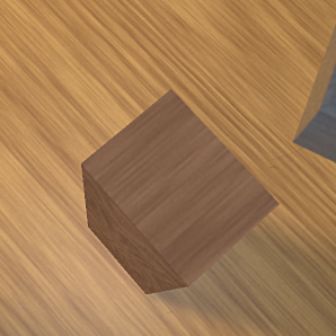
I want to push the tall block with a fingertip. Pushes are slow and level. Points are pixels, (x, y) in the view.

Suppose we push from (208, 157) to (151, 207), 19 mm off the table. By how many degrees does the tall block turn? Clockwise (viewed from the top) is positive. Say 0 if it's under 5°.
-19
